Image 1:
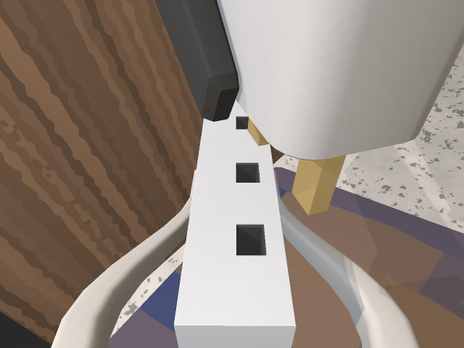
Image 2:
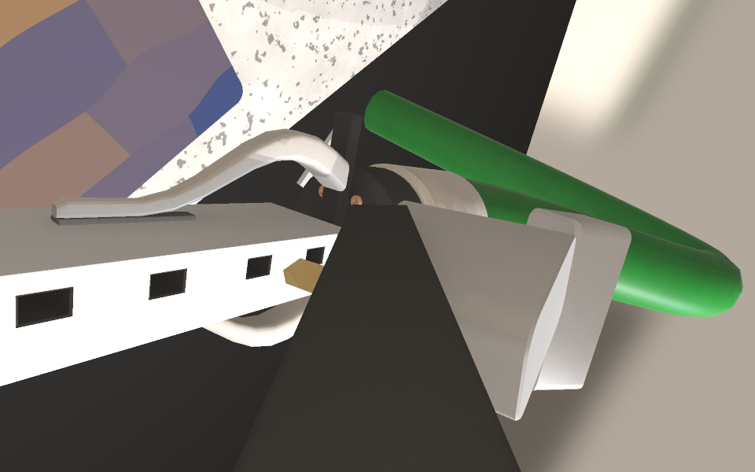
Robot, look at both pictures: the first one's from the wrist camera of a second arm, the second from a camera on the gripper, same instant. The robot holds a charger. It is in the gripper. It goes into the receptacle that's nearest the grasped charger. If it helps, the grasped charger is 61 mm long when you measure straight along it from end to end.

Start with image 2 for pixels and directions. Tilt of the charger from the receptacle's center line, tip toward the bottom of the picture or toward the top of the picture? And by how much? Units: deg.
Down, 4°

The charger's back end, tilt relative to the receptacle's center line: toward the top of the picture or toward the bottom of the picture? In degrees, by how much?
Up, 4°

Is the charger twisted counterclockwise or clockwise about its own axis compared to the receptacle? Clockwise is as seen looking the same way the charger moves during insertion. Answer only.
Counterclockwise

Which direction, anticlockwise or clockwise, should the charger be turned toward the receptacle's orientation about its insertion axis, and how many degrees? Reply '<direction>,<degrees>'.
clockwise,21

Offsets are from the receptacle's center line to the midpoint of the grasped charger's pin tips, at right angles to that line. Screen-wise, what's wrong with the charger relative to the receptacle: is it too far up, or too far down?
It's too far up on the screen.

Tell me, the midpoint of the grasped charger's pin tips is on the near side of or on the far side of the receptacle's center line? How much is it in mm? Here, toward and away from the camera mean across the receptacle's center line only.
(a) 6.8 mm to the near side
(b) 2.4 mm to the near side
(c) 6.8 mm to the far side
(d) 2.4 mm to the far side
b

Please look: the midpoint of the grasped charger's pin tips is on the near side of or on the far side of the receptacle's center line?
Near side

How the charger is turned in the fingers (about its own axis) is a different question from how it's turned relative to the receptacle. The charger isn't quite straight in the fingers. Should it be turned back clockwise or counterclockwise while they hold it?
It should be turned back clockwise, 2 degrees.

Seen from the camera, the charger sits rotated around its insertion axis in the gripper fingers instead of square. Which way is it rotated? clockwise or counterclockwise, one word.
counterclockwise

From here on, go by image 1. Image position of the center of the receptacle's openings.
(249, 202)

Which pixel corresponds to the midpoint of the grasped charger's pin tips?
(281, 167)

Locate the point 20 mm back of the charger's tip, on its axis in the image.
(299, 77)

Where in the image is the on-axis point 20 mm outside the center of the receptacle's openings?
(251, 126)

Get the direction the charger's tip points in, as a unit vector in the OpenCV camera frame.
[-0.06, 0.76, 0.65]

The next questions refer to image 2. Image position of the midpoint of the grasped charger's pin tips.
(319, 250)

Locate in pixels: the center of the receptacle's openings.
(289, 261)

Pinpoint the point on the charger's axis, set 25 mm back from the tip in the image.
(397, 274)

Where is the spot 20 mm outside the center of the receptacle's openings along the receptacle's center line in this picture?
(341, 284)

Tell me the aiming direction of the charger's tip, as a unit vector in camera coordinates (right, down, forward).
[-0.84, -0.22, 0.49]

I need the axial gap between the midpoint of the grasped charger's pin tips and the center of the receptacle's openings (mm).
10.3 mm

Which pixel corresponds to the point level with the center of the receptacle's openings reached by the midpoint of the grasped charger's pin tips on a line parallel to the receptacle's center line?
(292, 239)

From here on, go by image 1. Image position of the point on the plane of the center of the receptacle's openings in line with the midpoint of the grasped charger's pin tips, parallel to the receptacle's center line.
(278, 202)
